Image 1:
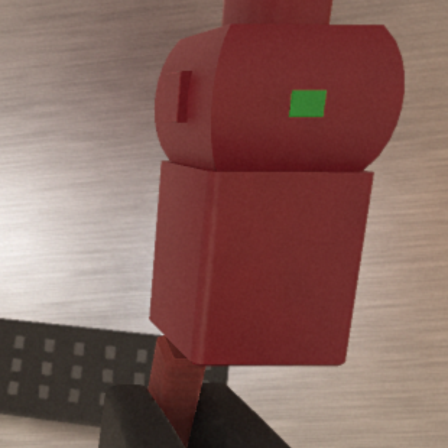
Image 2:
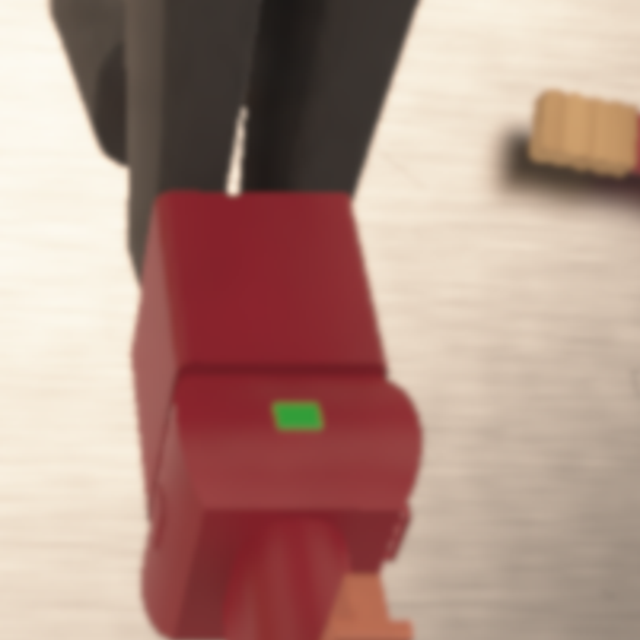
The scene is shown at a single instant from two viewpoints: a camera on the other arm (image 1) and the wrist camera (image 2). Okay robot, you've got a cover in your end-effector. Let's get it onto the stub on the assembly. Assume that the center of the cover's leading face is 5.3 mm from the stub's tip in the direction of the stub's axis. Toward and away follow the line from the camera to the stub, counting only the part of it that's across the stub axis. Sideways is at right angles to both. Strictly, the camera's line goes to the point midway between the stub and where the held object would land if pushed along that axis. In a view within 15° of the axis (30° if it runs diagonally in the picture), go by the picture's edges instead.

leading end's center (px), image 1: (237, 341)
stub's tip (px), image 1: (182, 345)
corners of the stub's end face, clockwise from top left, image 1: (164, 333), (189, 333), (201, 358), (174, 358)
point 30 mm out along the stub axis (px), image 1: (234, 90)
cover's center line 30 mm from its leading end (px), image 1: (271, 40)
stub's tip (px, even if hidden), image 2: (253, 331)
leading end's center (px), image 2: (235, 280)
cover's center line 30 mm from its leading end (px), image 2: (280, 571)
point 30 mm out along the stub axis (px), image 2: (332, 502)
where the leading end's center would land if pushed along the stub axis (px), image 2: (224, 256)
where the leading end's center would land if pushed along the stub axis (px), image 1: (228, 379)
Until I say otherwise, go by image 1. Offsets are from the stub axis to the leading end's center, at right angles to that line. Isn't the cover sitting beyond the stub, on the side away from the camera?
No
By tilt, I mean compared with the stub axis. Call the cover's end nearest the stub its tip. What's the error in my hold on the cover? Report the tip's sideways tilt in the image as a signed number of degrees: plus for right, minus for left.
6.6°
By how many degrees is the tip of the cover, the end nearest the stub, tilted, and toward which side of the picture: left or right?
6.6° to the right
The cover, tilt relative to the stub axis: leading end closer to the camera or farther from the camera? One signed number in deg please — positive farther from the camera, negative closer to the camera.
-18.0
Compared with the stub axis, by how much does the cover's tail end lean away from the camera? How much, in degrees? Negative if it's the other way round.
18.0
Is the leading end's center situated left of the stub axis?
no
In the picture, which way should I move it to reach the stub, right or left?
left
